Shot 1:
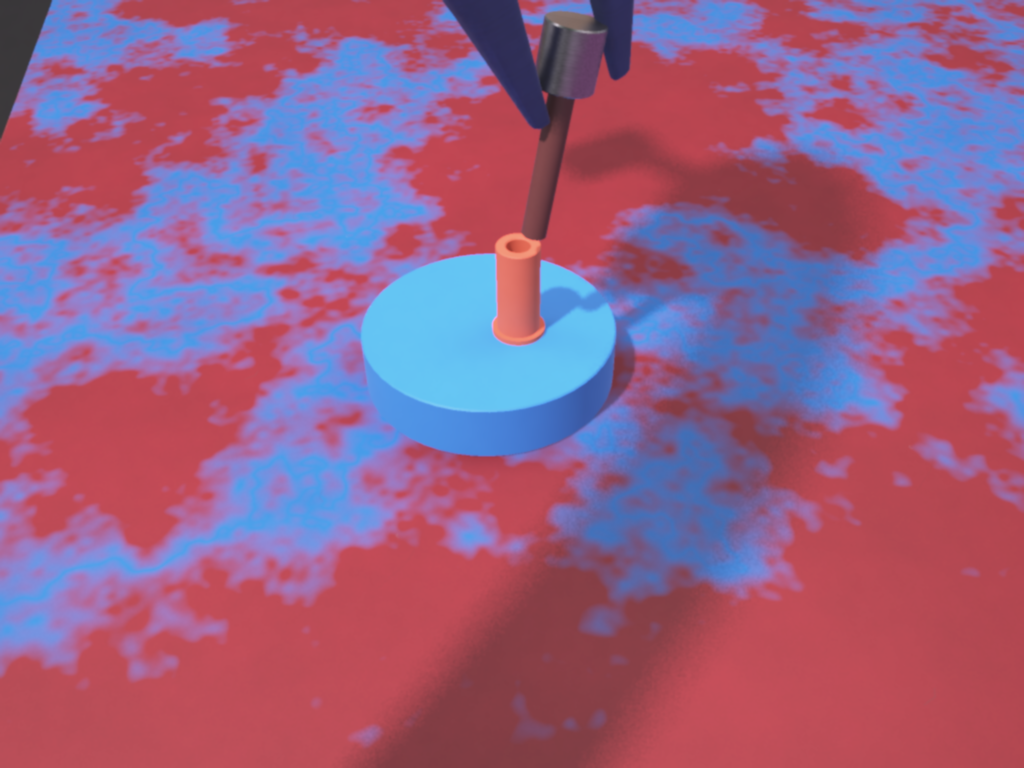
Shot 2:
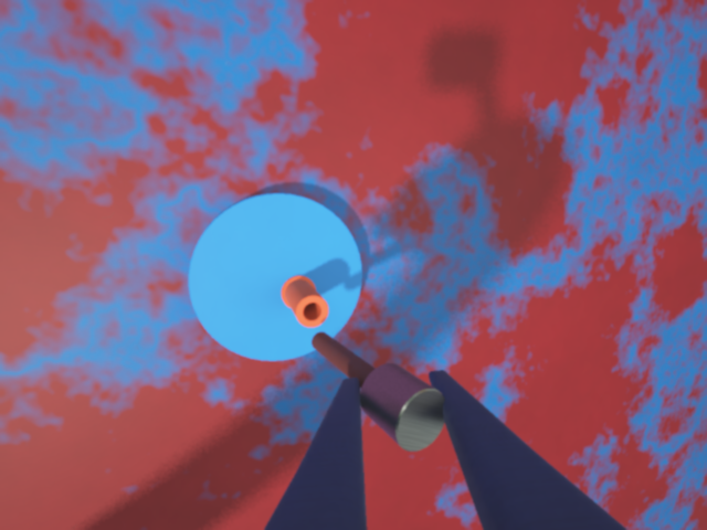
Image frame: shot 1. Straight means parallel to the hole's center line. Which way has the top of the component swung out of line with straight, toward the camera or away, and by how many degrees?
Away from the camera, 6°

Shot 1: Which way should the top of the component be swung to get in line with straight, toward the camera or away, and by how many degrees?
Toward the camera, 6°

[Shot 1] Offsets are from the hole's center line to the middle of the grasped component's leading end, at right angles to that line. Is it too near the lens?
Yes

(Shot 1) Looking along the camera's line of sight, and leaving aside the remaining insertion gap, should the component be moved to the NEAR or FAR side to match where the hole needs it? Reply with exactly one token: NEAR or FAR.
FAR

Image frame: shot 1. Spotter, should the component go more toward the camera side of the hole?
No

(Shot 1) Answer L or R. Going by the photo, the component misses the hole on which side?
R

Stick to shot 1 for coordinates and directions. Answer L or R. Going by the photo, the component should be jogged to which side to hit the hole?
L

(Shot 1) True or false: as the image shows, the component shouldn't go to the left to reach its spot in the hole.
False

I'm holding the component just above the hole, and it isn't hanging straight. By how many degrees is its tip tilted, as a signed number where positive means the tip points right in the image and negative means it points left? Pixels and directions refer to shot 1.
-10°
